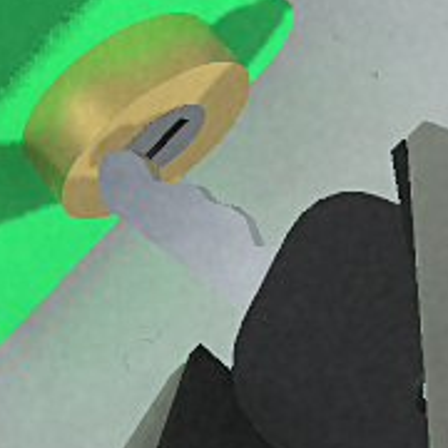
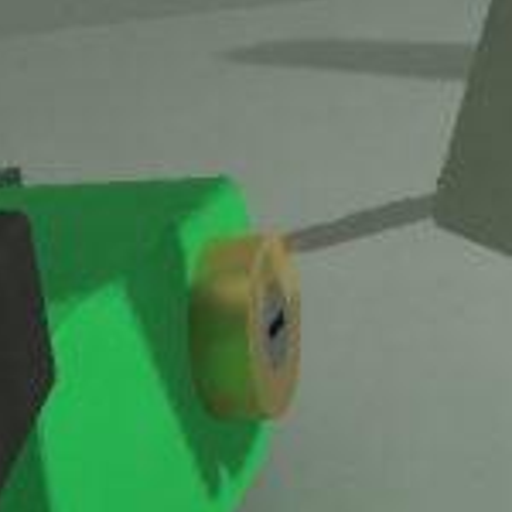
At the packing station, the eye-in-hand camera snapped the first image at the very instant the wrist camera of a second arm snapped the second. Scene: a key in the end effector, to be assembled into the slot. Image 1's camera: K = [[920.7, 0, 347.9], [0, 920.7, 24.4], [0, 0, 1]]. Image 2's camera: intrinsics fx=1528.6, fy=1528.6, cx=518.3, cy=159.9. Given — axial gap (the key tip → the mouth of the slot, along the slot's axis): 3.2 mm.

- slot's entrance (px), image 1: (161, 142)
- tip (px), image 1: (108, 161)
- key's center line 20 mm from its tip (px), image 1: (224, 243)
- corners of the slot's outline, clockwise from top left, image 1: (179, 117), (188, 119), (144, 166), (133, 165)
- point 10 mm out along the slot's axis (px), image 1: (204, 196)
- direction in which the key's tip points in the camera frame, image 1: [-0.78, -0.38, 0.50]
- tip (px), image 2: (282, 245)
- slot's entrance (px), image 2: (276, 325)
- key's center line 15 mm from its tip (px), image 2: (372, 220)
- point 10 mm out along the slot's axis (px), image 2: (335, 323)
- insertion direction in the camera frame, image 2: [-0.99, 0.05, 0.13]
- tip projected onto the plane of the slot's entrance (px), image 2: (263, 246)
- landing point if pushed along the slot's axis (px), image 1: (94, 143)

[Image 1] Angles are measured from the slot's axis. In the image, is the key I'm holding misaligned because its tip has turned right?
No

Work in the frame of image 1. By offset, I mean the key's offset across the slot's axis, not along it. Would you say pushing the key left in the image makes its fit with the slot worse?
Yes

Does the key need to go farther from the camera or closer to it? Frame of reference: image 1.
Farther from the camera, by 12.6 mm.

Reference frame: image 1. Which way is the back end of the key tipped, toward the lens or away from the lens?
Toward the lens

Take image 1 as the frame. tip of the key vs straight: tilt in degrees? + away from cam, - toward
+15°

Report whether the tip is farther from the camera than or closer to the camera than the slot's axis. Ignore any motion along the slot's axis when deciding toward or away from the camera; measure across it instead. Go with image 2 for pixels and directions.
closer

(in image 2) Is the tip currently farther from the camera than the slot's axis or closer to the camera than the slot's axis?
closer
